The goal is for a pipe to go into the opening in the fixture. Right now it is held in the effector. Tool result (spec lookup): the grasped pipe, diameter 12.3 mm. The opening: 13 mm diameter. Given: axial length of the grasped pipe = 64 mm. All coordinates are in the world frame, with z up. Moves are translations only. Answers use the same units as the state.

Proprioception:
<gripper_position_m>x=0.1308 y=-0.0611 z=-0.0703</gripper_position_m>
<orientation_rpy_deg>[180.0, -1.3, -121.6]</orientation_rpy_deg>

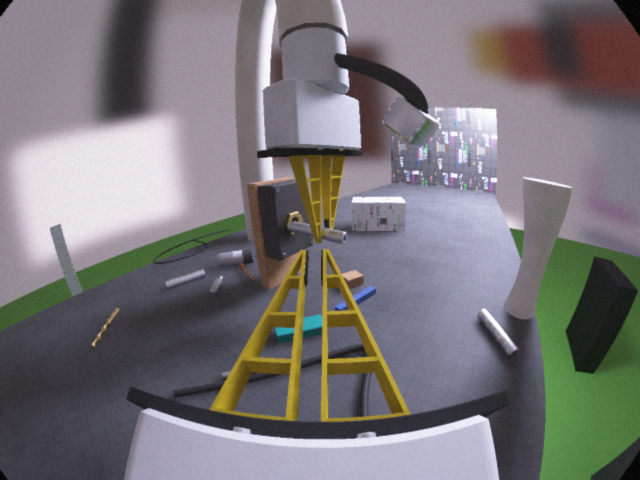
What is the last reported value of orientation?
[180.0, -1.3, -121.6]
